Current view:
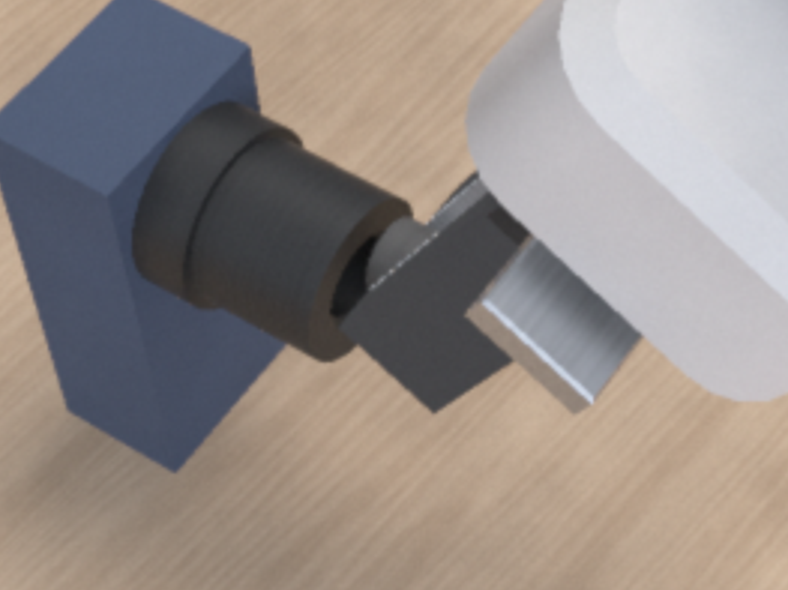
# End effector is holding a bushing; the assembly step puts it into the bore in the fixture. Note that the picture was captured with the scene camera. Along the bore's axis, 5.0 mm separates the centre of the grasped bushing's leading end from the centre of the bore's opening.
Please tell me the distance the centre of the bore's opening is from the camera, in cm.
40.8 cm

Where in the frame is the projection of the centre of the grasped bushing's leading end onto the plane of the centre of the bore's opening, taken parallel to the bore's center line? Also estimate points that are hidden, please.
(367, 243)

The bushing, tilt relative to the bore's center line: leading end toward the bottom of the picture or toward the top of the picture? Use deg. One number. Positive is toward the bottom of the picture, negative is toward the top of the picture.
0

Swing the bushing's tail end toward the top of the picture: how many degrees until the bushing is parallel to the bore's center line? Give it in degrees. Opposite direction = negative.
0

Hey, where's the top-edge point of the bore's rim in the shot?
(383, 240)

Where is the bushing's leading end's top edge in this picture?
(412, 217)

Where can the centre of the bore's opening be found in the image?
(362, 280)

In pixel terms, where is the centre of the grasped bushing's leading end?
(392, 255)

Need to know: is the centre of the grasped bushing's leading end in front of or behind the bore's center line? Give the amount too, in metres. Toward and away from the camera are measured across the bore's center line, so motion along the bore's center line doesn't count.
In front, 0.0055 m

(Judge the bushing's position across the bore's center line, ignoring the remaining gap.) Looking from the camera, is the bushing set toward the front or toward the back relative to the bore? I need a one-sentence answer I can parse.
It is set toward the front.

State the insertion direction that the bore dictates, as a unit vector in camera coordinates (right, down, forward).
[-0.83, -0.43, 0.36]

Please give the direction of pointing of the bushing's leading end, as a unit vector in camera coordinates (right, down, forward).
[-0.81, -0.42, 0.41]

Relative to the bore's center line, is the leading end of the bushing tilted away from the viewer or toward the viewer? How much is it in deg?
Away, 3°

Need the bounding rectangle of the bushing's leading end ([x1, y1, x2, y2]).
[366, 216, 417, 294]
